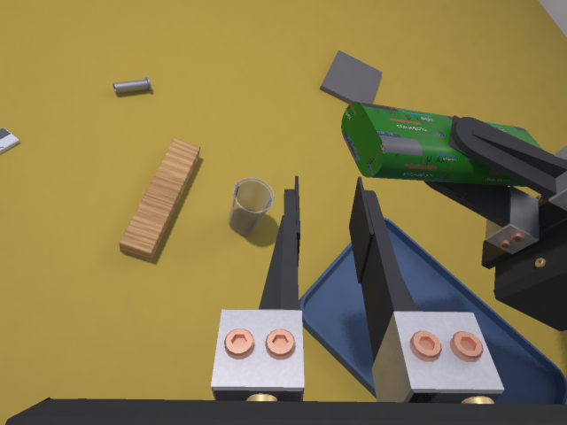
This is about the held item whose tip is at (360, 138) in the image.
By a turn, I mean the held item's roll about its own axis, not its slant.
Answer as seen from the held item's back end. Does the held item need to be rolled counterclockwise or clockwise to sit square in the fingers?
Counterclockwise
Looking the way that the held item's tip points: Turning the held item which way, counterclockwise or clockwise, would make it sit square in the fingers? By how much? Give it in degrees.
8° counterclockwise
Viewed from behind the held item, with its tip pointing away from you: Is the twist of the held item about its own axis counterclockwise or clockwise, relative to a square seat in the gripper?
Clockwise
